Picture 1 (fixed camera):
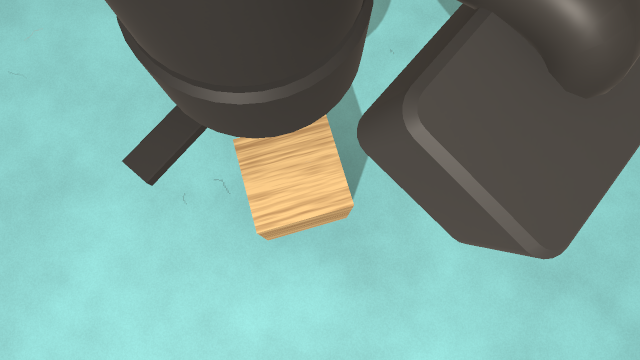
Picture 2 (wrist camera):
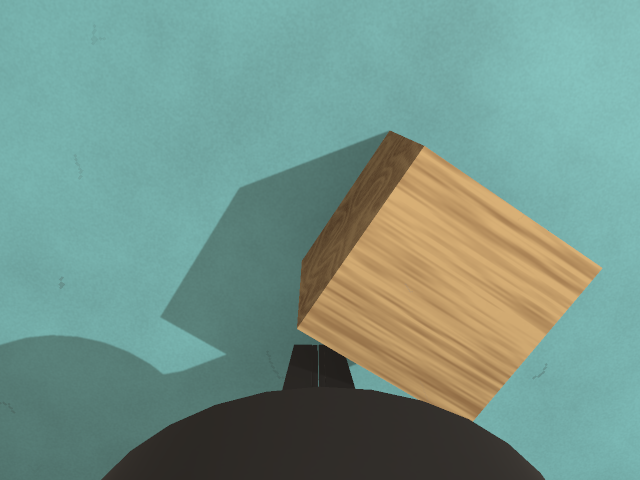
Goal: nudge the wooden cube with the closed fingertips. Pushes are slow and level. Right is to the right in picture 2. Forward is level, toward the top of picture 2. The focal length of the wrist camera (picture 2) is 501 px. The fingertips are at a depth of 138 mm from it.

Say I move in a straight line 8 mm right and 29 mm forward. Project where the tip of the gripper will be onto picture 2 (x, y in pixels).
(347, 277)

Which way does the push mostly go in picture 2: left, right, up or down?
up

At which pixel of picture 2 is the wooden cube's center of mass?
(424, 263)

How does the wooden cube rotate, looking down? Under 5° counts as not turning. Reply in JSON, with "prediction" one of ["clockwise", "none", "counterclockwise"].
{"prediction": "clockwise"}
